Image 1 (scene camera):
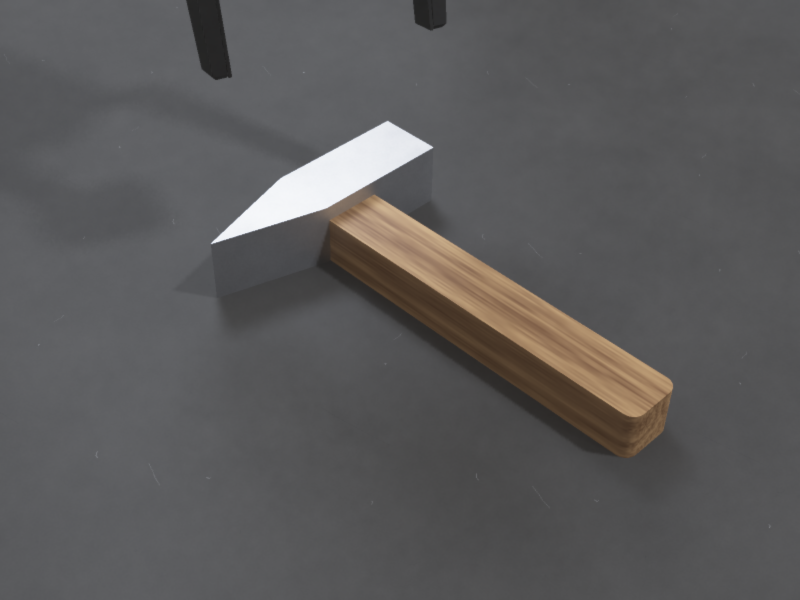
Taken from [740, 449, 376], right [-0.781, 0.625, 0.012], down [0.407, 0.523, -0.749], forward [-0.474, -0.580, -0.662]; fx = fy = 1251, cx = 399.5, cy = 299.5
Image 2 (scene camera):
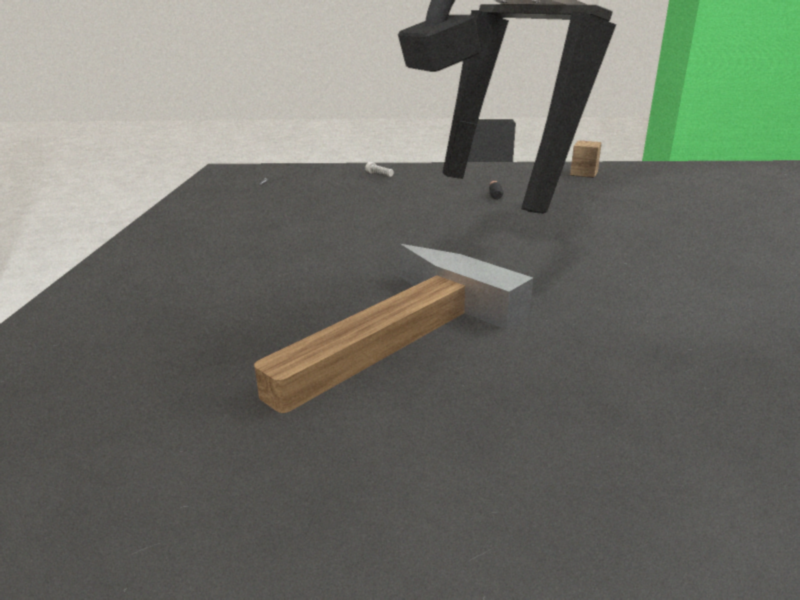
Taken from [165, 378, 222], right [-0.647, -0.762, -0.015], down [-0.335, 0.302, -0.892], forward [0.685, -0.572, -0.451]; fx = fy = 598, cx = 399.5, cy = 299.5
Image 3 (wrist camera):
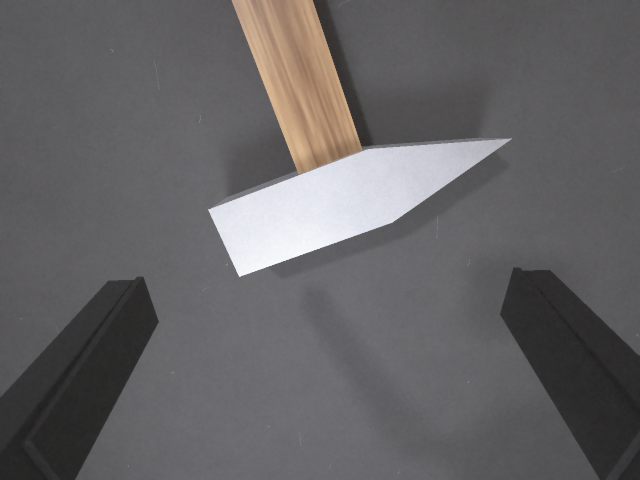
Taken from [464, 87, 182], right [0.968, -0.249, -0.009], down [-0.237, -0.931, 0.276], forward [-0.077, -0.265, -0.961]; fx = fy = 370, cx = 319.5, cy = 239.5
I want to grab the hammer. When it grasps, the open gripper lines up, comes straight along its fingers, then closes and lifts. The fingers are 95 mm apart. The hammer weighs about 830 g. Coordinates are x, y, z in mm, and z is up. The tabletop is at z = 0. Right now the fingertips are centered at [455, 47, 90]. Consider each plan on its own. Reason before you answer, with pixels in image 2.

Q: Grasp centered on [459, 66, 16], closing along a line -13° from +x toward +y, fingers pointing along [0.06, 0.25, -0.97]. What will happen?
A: Open fingertips: [433, 266] and [499, 312]
Their height above the table: 16 mm
Way in: a finger hits the hammer at [508, 291].
Answer: A finger hits the hammer on the way in.

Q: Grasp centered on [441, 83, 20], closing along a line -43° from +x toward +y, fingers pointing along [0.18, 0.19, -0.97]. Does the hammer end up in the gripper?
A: Open fingertips: [468, 328] and [461, 271]
Their height above the table: 20 mm
Way in: a finger hits the hammer at [473, 258].
Answer: No.
